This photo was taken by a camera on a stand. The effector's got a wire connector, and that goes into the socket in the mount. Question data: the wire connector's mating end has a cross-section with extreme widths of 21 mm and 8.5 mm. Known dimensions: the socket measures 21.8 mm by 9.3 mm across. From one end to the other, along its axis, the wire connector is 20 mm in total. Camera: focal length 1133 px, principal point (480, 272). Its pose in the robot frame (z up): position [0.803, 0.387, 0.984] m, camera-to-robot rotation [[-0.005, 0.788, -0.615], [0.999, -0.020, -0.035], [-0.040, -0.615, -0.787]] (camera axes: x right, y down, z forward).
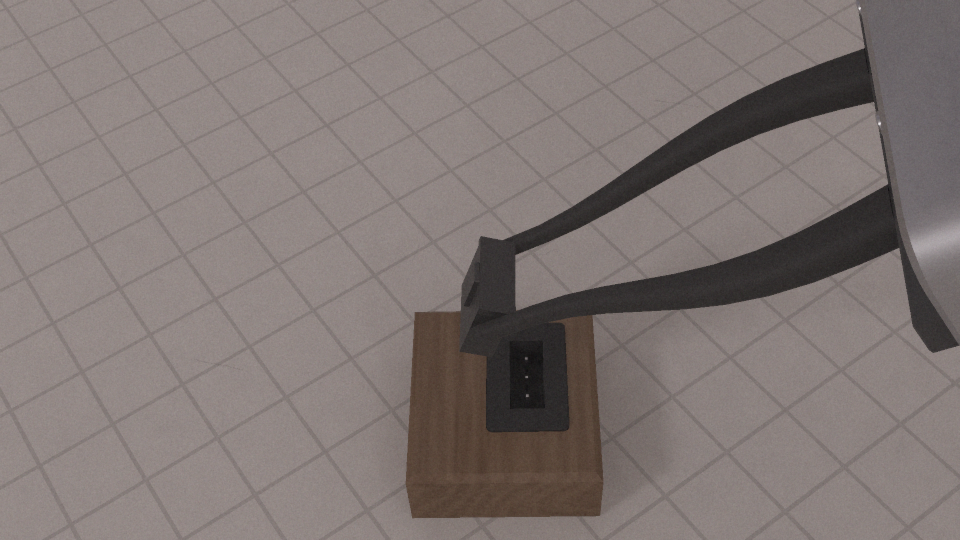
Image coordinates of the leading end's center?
(476, 321)
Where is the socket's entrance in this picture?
(526, 374)
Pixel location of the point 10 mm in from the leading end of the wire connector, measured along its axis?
(487, 298)
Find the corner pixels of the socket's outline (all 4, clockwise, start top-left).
(509, 341), (542, 340), (544, 408), (509, 408)
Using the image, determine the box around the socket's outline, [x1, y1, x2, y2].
[509, 340, 544, 408]
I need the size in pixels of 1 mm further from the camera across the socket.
3.1
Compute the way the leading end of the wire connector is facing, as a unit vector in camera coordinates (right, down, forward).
[-0.27, 0.60, 0.75]
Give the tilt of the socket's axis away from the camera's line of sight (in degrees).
33
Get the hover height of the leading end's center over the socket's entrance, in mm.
26
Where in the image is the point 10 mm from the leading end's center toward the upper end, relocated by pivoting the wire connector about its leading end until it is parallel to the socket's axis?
(474, 297)
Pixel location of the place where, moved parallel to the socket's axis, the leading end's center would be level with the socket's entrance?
(480, 376)
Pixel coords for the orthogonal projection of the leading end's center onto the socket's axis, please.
(525, 318)
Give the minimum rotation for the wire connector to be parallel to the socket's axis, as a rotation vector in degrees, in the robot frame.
[18, 1, 0]
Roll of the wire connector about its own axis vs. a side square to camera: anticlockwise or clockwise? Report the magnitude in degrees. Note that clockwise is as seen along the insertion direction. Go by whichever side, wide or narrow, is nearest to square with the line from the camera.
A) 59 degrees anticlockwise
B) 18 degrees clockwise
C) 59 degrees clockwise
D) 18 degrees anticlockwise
D
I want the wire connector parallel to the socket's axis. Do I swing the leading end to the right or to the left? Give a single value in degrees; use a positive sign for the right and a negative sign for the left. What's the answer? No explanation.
+18
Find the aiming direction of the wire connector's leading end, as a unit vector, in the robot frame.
[0.02, -0.30, -0.95]
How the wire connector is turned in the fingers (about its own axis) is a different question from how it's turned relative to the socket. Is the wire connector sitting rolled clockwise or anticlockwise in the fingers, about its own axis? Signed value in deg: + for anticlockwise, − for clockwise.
+6
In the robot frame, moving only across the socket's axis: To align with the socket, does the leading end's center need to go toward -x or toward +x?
-x
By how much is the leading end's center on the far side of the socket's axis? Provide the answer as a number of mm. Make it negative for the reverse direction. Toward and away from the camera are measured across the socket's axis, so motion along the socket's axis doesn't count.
0
